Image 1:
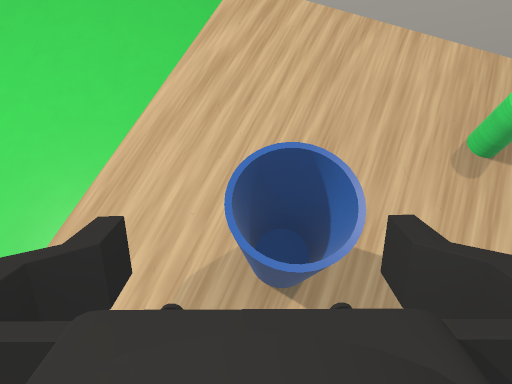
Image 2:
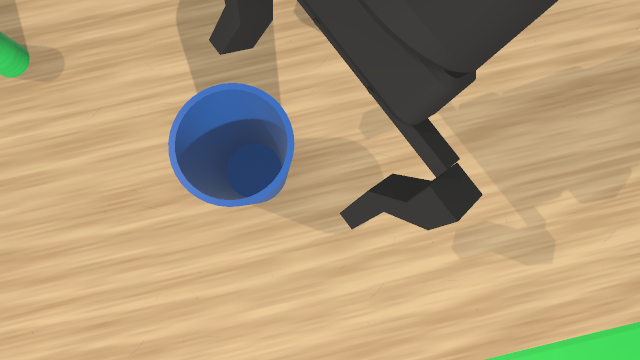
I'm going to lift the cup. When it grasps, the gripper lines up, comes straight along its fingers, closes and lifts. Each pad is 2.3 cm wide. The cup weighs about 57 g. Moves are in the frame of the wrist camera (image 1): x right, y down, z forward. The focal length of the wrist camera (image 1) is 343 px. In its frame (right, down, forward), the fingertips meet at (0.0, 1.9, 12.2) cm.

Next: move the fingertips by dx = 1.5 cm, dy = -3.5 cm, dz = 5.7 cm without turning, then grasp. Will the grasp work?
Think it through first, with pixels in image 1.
Open fingertips: (197, 162) and (371, 161)
Their height above the table: 9.0 cm
Way in: clear.
The fingers overlap it by 2.4 cm from their tips.
Width at the pads: 6.2 cm
Once gripped, the pads press on it about 5° from head-on.
Weight: about 57 g
Center of mass: (286, 235)
The pads can hold that.
Answer: Yes.
